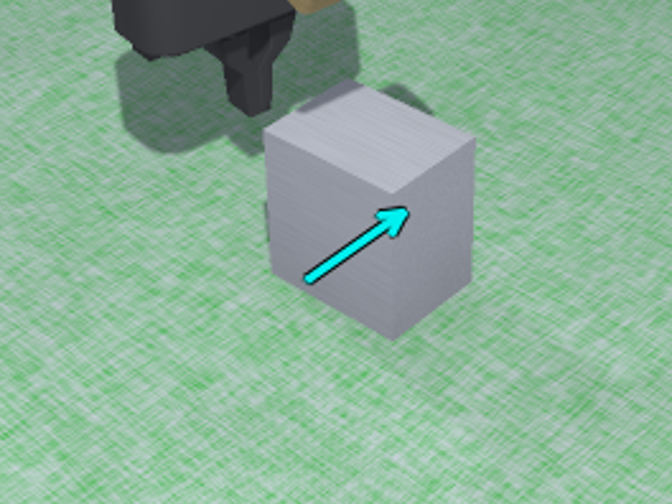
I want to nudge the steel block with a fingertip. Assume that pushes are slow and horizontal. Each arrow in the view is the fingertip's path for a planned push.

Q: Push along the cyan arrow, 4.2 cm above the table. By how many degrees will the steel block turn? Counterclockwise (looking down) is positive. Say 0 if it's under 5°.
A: 38
